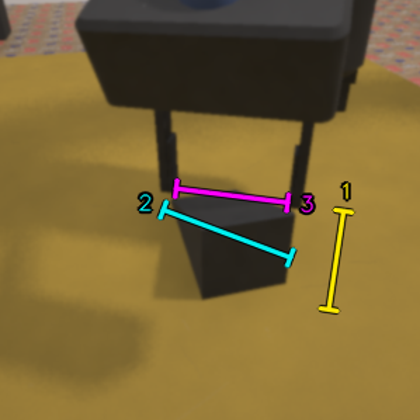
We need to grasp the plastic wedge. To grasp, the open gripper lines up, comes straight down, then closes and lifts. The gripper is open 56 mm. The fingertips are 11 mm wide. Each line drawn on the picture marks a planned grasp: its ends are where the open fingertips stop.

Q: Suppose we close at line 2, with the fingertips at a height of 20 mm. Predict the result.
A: It slips out of the fingers as they lift.
